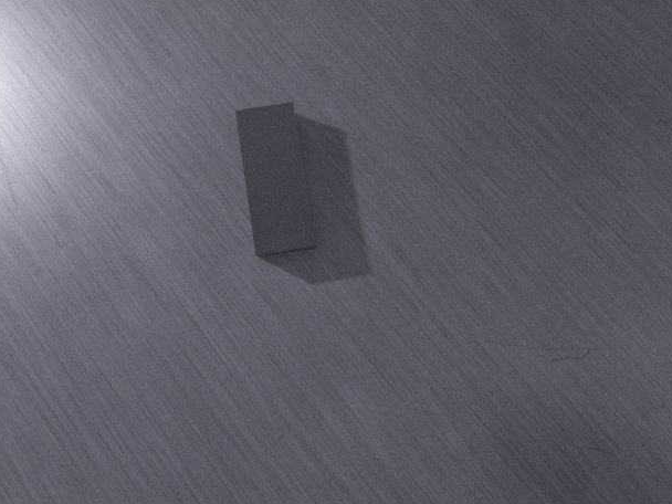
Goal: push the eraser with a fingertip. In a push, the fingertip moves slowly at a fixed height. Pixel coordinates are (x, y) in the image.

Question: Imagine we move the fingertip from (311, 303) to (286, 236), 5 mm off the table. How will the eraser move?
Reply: It slides along with almost no turn.
